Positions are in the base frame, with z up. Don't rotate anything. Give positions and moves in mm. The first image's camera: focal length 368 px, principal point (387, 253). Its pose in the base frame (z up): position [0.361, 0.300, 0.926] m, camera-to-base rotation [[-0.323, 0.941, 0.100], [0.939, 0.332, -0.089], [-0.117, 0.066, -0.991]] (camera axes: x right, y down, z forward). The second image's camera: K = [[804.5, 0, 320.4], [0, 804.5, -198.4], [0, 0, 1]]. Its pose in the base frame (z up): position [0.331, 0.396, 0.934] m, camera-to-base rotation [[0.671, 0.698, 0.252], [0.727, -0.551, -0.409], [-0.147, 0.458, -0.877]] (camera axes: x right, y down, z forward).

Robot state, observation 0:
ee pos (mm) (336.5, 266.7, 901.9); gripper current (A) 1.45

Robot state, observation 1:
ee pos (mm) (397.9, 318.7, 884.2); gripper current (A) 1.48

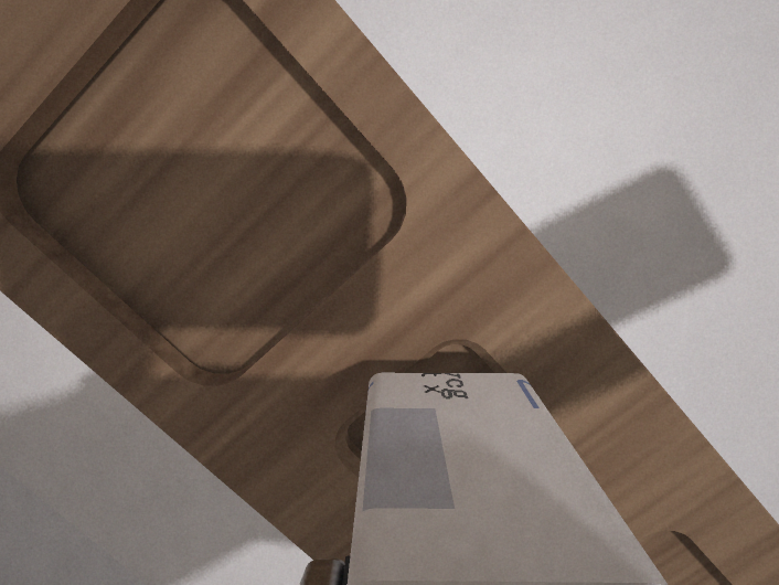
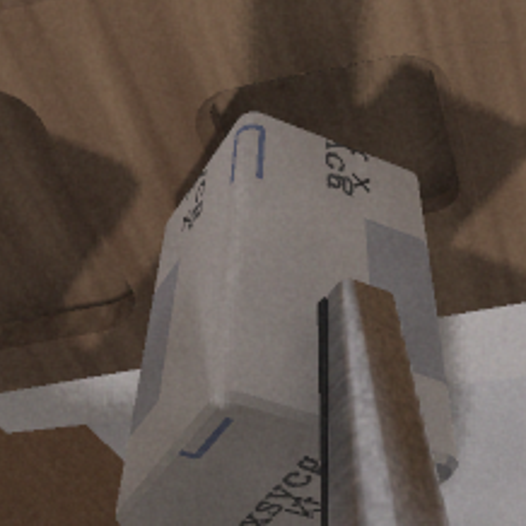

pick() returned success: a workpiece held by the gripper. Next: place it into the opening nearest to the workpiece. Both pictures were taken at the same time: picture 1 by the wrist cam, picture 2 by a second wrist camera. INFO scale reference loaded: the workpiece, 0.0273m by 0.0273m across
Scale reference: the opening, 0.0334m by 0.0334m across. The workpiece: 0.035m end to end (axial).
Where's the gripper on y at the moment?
318.7 mm
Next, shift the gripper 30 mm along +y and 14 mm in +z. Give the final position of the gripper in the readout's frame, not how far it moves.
(397.9, 348.7, 898.2)
